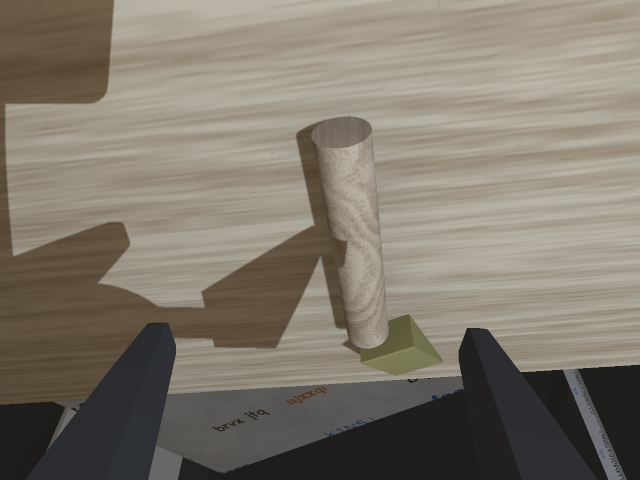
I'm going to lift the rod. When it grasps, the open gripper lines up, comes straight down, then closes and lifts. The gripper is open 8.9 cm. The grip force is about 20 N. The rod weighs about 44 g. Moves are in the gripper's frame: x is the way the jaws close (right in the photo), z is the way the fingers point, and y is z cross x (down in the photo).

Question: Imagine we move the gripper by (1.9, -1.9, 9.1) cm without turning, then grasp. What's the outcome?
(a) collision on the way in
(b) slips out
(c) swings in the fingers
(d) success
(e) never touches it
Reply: d

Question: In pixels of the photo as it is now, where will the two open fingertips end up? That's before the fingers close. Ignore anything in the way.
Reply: (260, 128) and (472, 132)

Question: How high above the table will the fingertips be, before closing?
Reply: 1.3 cm
